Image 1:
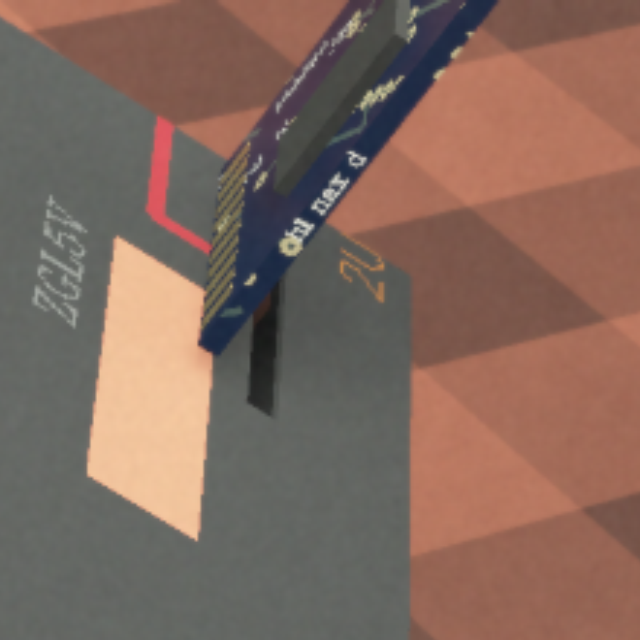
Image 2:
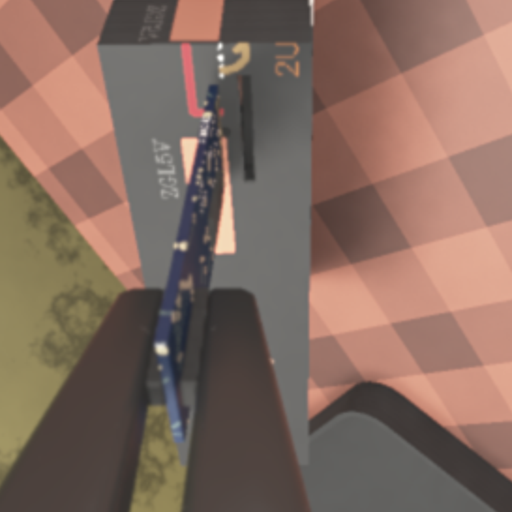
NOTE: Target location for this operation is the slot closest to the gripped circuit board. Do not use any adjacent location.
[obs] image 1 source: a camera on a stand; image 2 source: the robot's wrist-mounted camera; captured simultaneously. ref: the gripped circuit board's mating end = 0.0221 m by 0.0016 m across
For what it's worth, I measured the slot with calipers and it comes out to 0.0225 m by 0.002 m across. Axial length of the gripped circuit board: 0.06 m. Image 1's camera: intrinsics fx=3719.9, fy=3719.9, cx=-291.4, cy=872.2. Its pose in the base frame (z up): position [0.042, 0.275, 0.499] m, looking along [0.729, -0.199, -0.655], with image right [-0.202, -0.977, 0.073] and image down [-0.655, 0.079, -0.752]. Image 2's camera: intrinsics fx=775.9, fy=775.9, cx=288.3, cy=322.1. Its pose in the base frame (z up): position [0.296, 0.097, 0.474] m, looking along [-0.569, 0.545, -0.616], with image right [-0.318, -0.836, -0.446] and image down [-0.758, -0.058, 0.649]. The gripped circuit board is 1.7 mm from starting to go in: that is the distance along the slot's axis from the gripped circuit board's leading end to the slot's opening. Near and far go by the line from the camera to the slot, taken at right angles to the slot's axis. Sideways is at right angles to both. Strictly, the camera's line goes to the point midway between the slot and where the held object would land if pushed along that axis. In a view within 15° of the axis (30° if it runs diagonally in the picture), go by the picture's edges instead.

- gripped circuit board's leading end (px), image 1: (218, 262)
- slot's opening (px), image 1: (267, 318)
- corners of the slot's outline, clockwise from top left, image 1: (261, 226), (284, 241), (274, 417), (249, 401)
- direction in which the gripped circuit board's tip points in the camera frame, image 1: [-0.46, 0.61, 0.65]
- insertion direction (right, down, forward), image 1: [-0.51, 0.61, 0.61]
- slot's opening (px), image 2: (246, 131)
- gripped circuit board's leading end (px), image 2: (217, 137)
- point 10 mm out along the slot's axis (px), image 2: (244, 162)
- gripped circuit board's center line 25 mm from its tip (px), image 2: (201, 225)
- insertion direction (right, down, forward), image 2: [0.00, -0.72, 0.69]
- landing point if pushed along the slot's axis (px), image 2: (218, 132)
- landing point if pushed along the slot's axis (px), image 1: (203, 279)

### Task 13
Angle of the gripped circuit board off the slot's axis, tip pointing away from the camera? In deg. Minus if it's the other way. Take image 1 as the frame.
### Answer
2

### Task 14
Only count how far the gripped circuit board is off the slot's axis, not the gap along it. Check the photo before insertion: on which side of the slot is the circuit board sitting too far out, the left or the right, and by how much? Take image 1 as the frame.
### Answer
The left, 5 mm

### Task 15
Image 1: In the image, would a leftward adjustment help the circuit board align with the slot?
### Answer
No

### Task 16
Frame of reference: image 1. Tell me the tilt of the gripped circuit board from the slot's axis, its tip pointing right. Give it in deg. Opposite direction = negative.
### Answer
2

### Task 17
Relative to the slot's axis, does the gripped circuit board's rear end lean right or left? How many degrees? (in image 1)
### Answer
2° left

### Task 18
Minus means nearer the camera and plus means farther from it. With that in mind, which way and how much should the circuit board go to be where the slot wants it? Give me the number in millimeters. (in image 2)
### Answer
-1 mm

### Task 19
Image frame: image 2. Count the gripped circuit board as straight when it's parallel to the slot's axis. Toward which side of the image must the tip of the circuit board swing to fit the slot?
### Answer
Left

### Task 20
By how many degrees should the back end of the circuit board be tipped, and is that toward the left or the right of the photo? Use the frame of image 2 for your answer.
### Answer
2°, toward the right.
